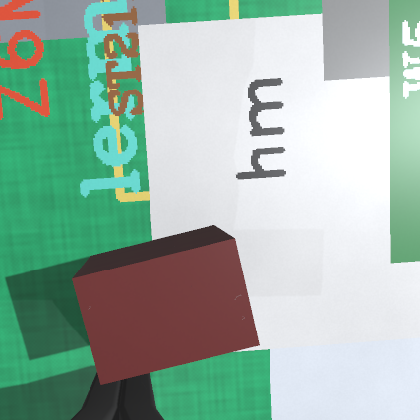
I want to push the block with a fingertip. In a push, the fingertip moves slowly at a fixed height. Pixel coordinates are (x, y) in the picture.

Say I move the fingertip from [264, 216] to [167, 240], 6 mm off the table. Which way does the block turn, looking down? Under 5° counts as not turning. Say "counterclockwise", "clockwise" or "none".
counterclockwise
